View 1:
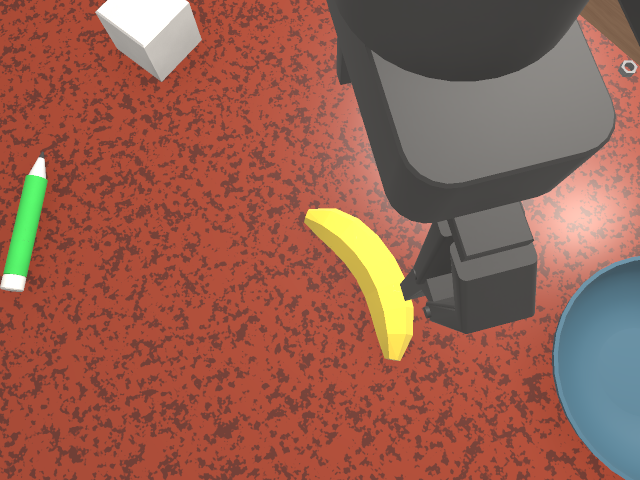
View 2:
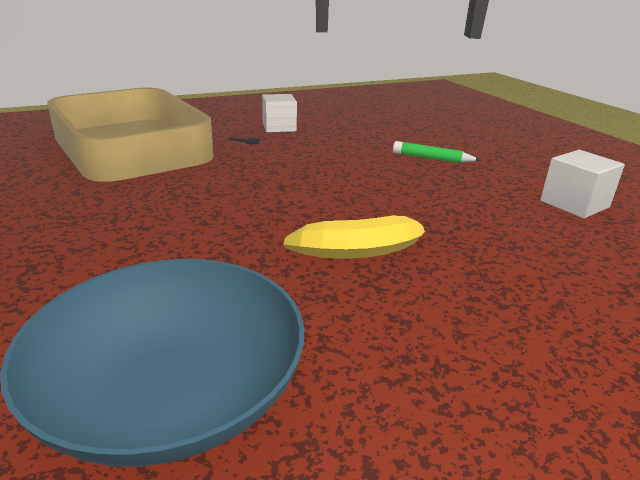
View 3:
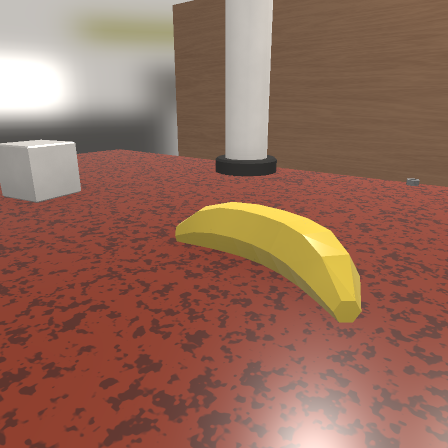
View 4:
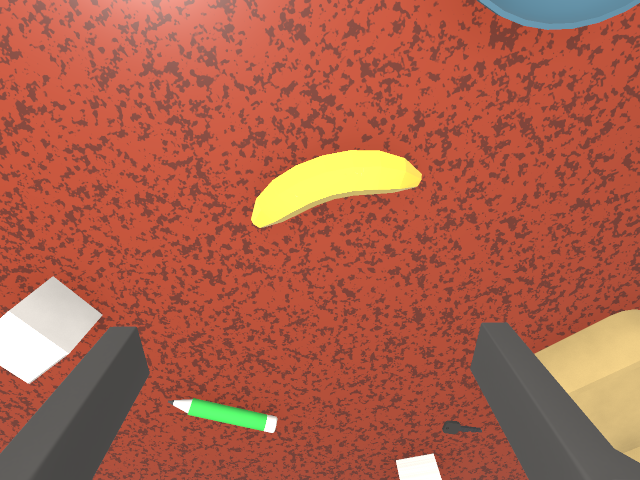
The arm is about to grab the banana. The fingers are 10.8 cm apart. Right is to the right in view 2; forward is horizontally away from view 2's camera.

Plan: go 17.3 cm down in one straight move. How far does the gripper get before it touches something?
About 16.7 cm
